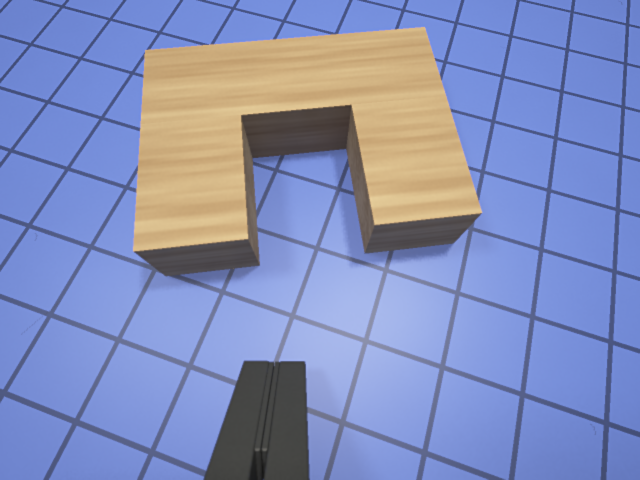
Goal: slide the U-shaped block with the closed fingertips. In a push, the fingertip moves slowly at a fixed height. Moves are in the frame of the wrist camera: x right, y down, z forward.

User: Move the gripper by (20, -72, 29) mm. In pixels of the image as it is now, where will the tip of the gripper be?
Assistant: (349, 119)

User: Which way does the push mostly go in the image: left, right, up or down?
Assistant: up

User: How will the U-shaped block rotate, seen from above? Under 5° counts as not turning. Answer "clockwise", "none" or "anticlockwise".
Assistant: anticlockwise
